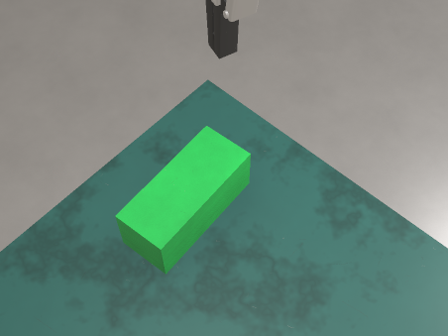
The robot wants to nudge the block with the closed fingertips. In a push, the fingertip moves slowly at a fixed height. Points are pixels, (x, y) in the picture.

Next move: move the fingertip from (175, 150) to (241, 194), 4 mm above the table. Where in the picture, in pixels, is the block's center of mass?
(186, 198)

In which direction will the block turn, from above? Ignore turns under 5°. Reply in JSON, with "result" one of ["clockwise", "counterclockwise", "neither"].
{"result": "clockwise"}
